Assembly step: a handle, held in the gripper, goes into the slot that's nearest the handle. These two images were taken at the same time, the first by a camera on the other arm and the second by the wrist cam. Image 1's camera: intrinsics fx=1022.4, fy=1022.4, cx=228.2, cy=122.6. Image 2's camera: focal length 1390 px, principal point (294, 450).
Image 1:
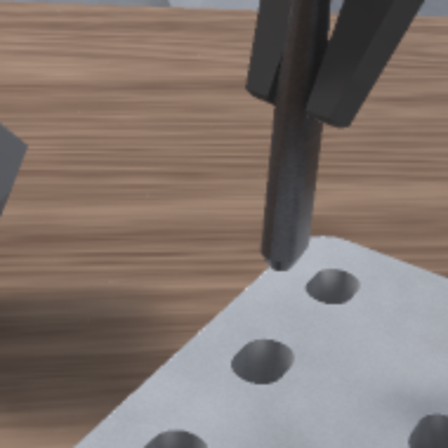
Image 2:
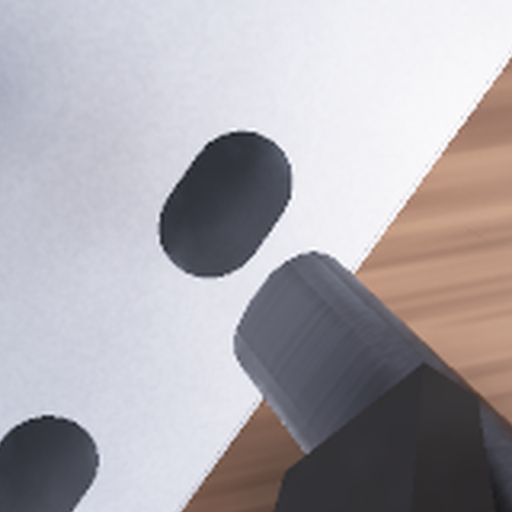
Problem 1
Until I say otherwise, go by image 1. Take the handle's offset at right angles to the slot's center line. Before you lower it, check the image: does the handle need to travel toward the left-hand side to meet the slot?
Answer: Yes
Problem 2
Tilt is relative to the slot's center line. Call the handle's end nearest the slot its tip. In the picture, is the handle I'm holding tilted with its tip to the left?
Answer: No
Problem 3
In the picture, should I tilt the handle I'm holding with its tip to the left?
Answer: Yes
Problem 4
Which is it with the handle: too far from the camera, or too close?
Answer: Too far from the camera, 2 mm.
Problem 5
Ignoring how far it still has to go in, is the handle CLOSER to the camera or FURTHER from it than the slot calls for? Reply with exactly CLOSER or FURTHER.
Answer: FURTHER
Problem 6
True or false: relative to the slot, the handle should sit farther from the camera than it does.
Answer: False
